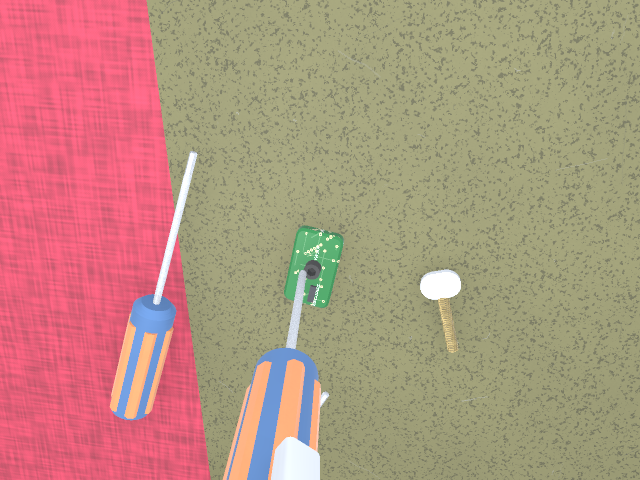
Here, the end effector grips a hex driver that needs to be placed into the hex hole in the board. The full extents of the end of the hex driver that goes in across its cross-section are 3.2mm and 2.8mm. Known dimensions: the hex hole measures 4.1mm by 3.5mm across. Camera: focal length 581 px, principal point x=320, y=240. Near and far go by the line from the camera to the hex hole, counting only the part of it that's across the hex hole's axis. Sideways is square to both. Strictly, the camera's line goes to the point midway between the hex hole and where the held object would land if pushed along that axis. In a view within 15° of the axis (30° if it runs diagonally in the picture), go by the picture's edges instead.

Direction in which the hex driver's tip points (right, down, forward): [0.04, -0.35, 0.94]
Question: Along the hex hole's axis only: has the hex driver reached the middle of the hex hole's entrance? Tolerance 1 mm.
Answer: Yes
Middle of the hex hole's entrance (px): x=311, y=272
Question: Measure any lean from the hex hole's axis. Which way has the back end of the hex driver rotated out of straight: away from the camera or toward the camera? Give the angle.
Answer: Toward the camera, 3°
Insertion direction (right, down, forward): [0.15, -0.36, 0.92]
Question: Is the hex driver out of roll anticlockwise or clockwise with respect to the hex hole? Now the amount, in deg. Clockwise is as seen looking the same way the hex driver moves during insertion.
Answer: Hard to tell from this view: probably between 35° clockwise and 1° clockwise. I'd look again from closer, or from another side.
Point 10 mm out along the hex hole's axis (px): x=307, y=282
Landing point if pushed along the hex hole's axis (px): x=303, y=272
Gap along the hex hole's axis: 0 mm
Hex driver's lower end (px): x=302, y=273
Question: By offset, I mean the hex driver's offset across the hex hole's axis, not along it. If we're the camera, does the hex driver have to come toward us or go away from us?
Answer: toward us
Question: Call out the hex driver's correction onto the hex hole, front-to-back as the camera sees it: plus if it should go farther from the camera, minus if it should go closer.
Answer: -2 mm
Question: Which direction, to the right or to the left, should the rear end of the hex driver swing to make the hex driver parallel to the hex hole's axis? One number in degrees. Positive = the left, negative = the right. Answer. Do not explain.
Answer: 6
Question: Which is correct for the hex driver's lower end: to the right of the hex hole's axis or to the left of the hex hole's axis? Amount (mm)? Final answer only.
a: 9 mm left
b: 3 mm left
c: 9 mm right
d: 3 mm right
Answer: b
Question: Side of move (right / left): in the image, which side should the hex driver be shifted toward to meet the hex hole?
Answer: Right
